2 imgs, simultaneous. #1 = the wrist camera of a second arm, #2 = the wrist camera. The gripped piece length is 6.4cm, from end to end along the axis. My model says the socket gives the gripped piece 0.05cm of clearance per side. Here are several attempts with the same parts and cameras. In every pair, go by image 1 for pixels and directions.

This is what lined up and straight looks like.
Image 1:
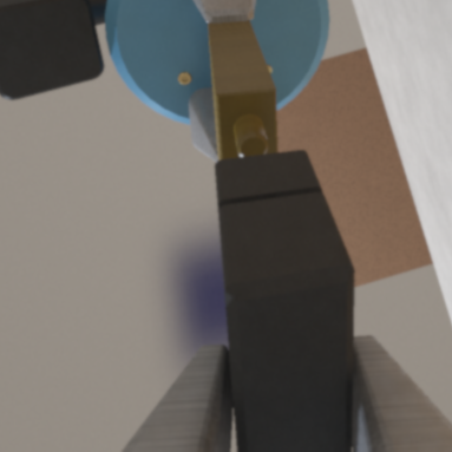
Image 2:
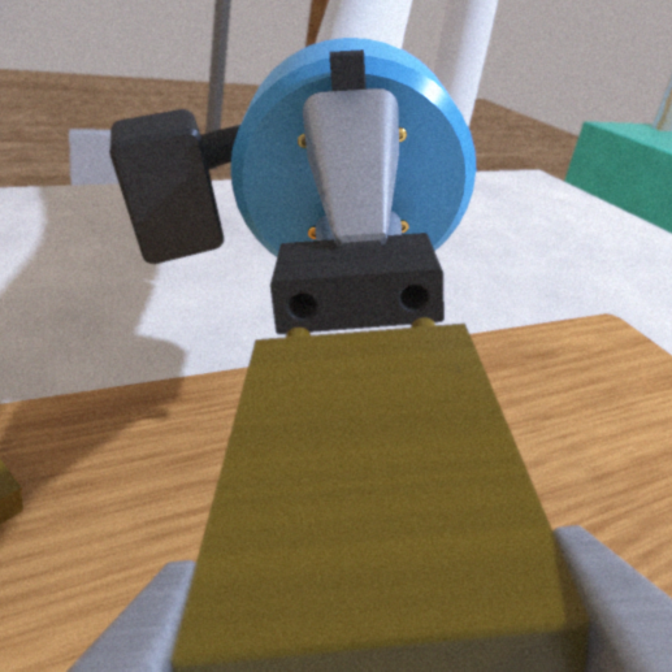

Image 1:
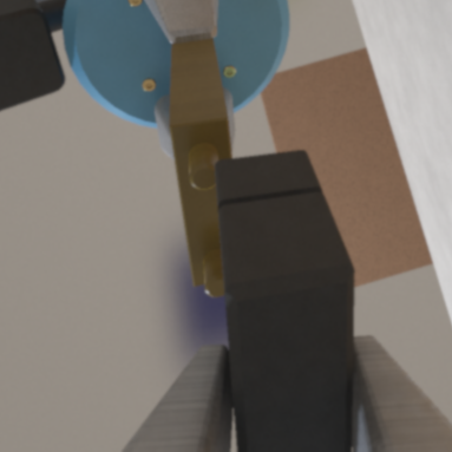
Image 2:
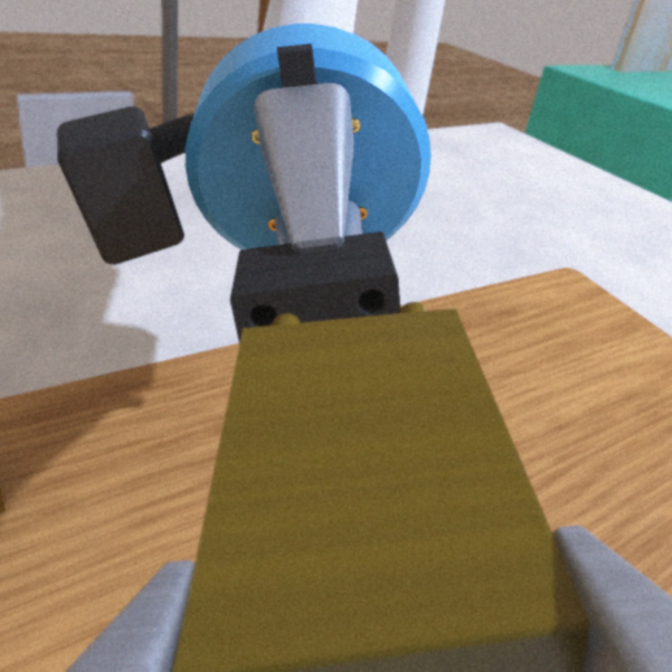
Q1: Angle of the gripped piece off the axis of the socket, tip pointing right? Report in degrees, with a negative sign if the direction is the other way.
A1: 1
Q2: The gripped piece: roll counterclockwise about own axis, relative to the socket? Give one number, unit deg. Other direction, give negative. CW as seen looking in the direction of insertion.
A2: -2
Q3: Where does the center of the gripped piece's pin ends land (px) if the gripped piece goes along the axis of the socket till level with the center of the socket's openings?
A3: (216, 308)

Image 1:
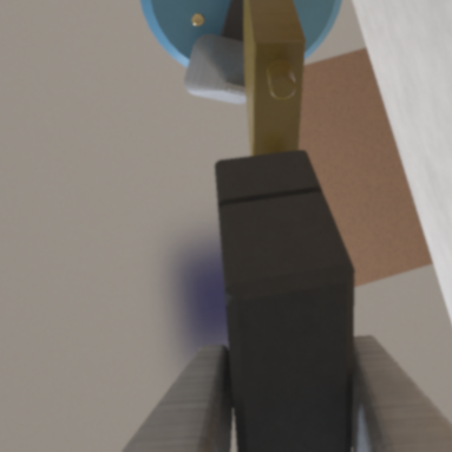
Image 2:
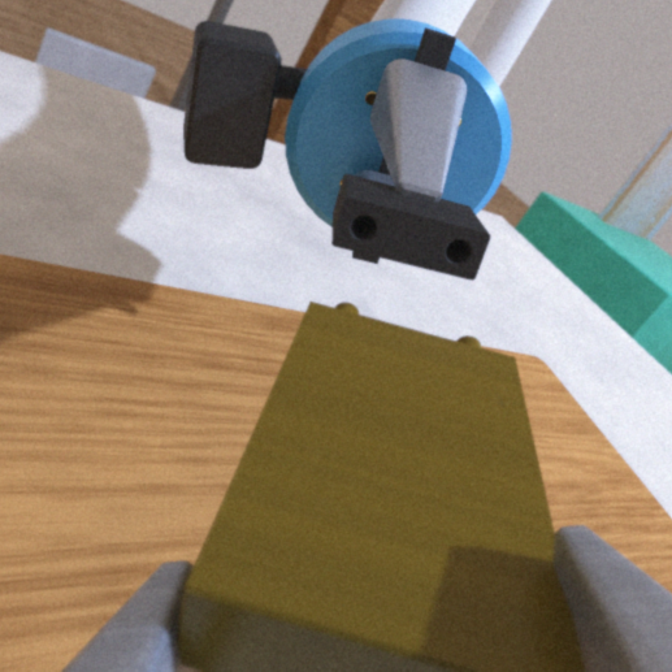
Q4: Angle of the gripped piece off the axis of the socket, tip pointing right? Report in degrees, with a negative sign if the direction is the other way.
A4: -5
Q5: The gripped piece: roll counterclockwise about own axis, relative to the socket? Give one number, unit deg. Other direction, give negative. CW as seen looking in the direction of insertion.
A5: 2
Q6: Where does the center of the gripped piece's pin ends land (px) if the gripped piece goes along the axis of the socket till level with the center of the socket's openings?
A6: (315, 242)

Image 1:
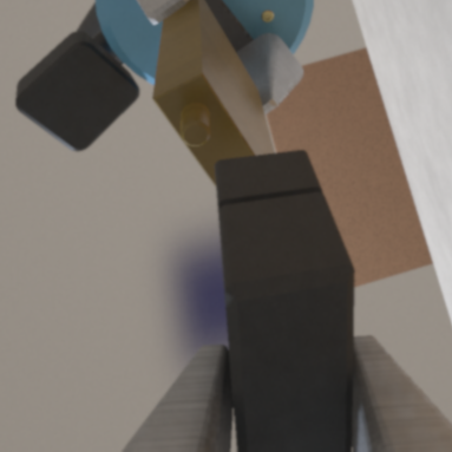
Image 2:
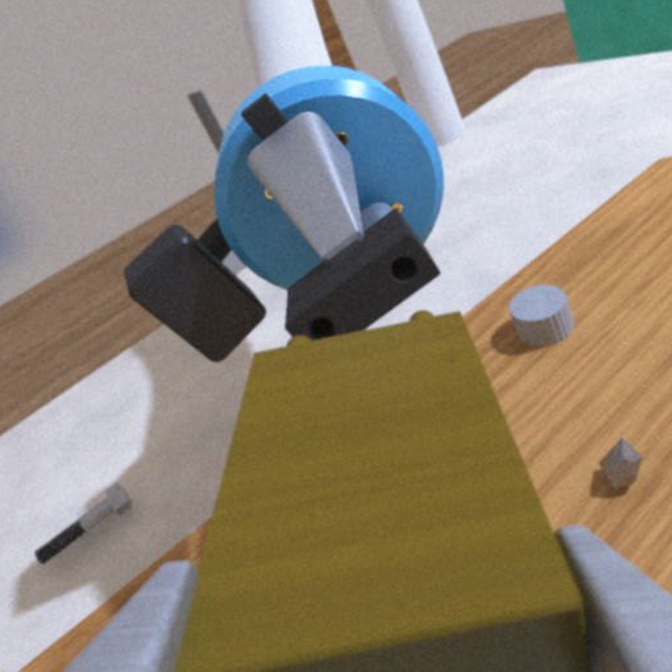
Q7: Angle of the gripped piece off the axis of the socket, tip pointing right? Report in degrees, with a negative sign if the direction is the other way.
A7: -1
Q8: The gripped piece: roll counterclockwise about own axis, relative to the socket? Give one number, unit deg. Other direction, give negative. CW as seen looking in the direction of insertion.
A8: -25
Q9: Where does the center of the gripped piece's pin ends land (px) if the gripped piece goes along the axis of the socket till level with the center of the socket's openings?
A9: (238, 269)
